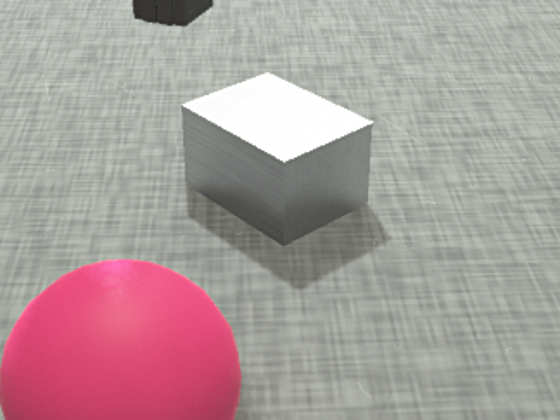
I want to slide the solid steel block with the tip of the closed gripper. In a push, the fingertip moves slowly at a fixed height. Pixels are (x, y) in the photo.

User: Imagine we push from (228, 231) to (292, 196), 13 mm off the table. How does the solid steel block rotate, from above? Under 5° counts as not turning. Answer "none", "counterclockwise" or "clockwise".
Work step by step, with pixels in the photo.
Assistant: In the photo, it goes mostly right.
The center of mass is at (275, 154). Projected to the push's height, it's at (275, 168).
The push's line passes below the center of mass.
Pushing right, below the center of mass, turns it counterclockwise.
Answer: counterclockwise
